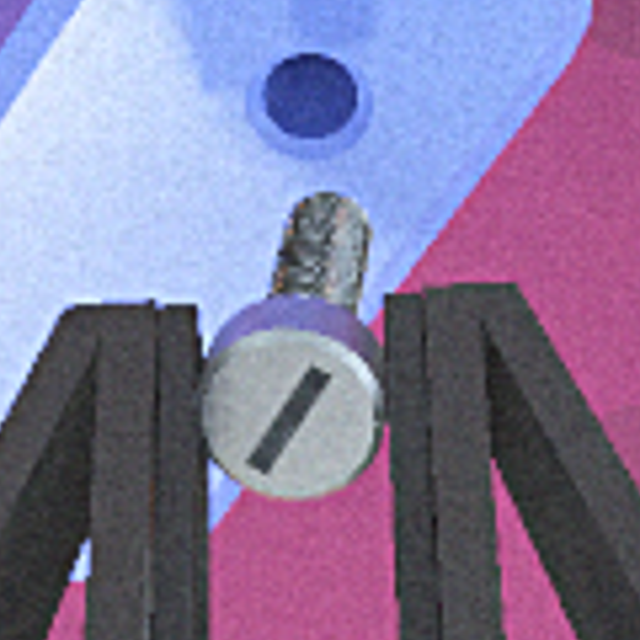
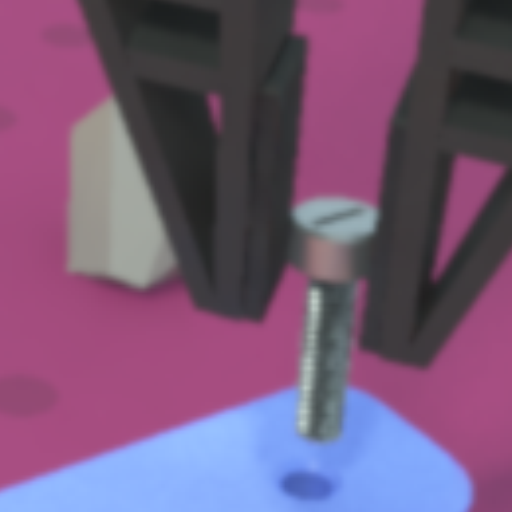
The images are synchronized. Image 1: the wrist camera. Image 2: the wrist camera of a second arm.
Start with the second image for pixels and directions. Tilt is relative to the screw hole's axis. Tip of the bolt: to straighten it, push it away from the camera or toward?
Away
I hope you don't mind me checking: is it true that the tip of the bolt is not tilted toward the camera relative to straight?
No
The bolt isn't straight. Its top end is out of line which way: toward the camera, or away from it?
away
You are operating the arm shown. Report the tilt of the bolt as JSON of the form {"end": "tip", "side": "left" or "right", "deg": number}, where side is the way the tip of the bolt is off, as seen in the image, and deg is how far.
{"end": "tip", "side": "right", "deg": 2}
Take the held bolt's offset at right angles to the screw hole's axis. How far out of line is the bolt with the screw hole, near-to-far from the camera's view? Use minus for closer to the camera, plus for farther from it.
-3.0 mm
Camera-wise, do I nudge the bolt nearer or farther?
farther
